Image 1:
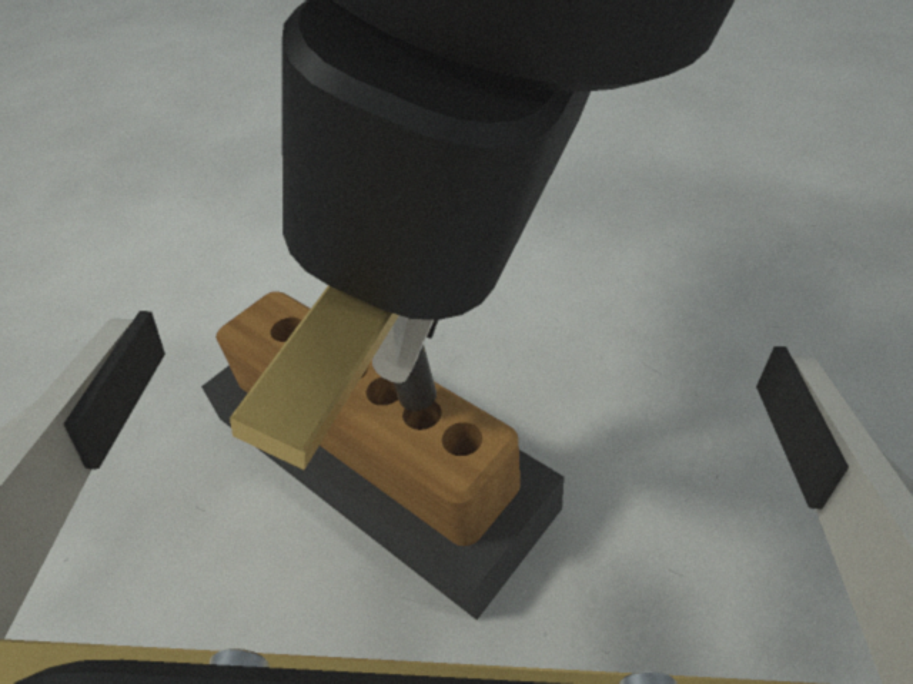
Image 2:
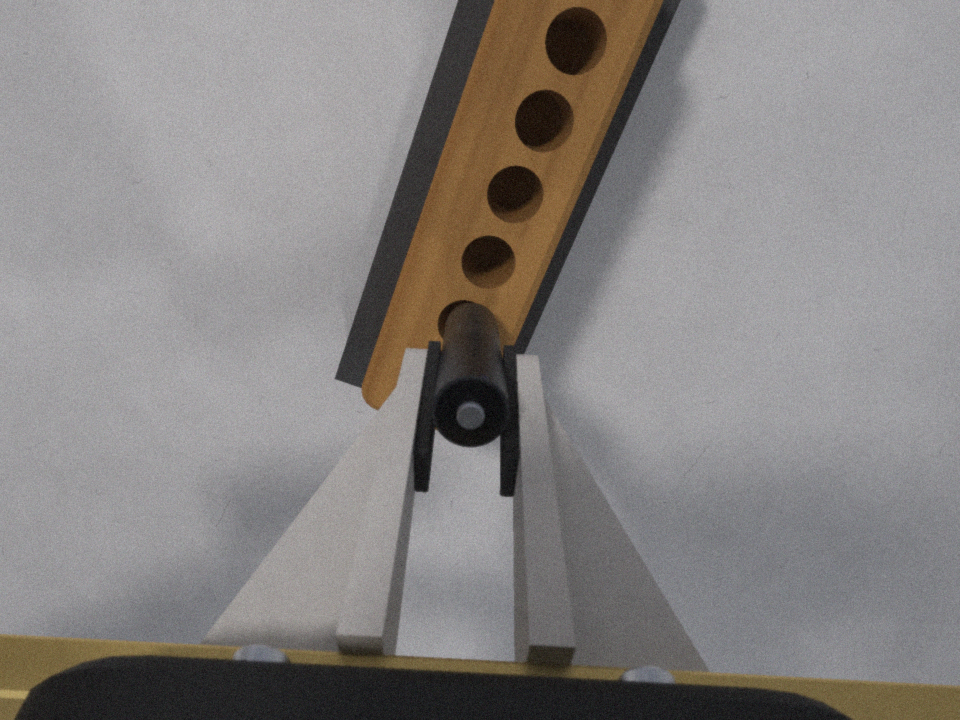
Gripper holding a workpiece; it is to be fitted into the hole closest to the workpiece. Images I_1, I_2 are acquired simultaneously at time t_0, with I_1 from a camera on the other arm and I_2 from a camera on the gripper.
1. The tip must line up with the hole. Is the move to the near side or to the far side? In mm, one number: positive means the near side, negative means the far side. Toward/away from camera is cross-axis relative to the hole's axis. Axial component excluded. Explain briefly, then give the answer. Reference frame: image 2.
Image 2: tip at (471, 327), hole at (463, 325)
Image 1: tip at (418, 396), hole at (422, 413)
Let g be the gap along the axis, d the offset away from image 2's camera, and s the offset to the right in image 2
s ≈ 1.7 mm
In image 2 it looks 0.4 mm out along the axis: 0.33 g + 0.94 d - 0.02 s = 0.4
In image 1 it looks 4.7 mm out along the axis: 0.61 g - 0.43 d + 0.66 s = 4.7
Solving: g = 5.0 mm, d = -1.3 mm
=> -1.3
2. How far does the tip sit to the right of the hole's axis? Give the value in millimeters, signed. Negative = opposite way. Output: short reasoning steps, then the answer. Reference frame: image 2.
Tip at (471, 327), hole at (463, 325)
Gap along the axis ≈ 5.0 mm
Pushed straight in, it lands at (471, 319)
Its miss has a component of 7.9 px right
Scale that way ≈ 4.8 px/mm
Offset = 7.9 / 4.8 = 1.6 mm
=> 1.6
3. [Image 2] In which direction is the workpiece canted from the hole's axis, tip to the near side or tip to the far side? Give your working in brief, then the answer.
If it were straight, the workpiece would be seen about 19° from end-on
It's seen about 15° from end-on
Its back end leans 19 - 15 = 4° to the near side, so its tip points to the far side
=> far side
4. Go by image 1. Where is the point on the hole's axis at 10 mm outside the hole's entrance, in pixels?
(417, 391)
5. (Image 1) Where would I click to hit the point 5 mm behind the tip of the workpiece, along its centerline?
(414, 384)
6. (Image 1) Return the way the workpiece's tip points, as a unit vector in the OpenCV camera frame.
[0.14, 0.70, 0.70]
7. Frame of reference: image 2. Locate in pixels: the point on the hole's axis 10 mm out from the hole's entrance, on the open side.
(462, 342)
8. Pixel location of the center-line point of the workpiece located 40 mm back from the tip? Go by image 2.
(470, 402)
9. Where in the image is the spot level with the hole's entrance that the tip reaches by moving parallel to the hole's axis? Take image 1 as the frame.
(420, 408)
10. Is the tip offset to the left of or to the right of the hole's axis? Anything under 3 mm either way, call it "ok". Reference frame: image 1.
ok
